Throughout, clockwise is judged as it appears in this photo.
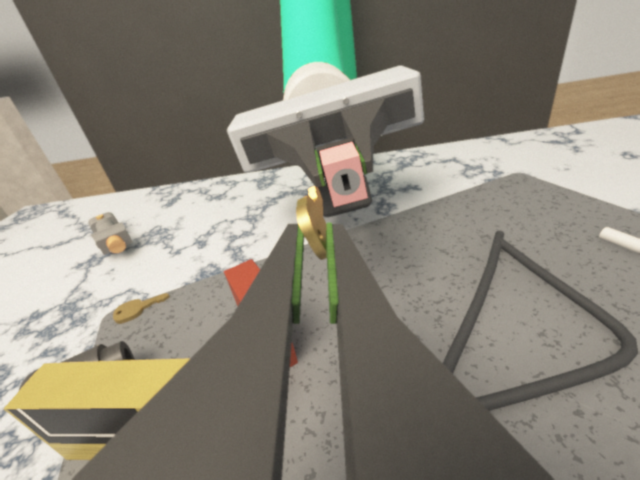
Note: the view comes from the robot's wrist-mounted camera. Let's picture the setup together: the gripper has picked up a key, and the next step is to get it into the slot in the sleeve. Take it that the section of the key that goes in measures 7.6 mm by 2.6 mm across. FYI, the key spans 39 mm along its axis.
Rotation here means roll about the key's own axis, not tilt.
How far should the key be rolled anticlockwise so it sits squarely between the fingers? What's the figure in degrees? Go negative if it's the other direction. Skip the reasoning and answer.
-27
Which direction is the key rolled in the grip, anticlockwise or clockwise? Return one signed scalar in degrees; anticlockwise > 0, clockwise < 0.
27
